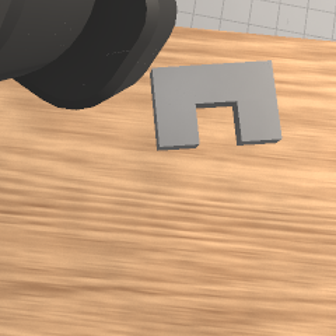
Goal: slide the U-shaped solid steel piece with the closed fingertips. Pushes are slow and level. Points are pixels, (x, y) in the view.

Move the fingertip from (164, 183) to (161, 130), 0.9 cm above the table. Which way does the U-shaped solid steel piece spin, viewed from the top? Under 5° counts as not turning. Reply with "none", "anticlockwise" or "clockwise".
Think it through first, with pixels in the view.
In the view, it goes mostly up.
The center of mass is at (213, 101).
The push's line passes left of the center of mass.
Pushing up, left of the center of mass, turns it clockwise.
Answer: clockwise
